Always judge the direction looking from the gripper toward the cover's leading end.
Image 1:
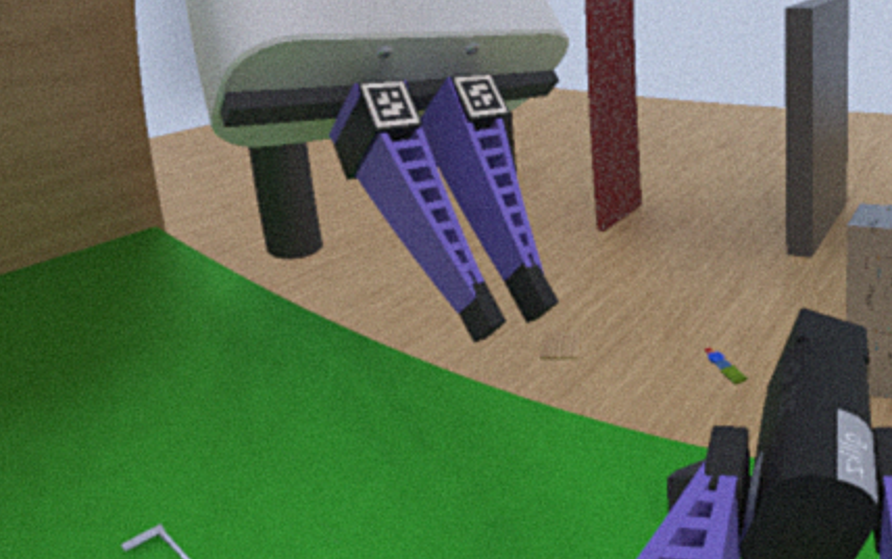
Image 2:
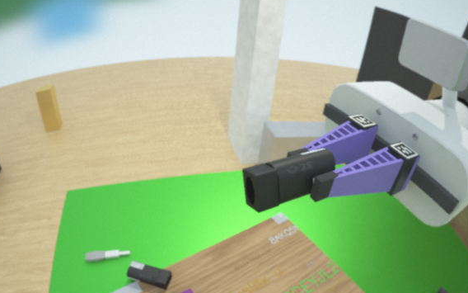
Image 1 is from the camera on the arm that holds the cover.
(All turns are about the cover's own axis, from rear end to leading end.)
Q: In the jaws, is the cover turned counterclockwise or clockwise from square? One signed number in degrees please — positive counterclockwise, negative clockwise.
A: -20
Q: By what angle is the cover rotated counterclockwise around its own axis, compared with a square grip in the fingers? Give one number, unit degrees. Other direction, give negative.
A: -20
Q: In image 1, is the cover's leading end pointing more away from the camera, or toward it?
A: Away
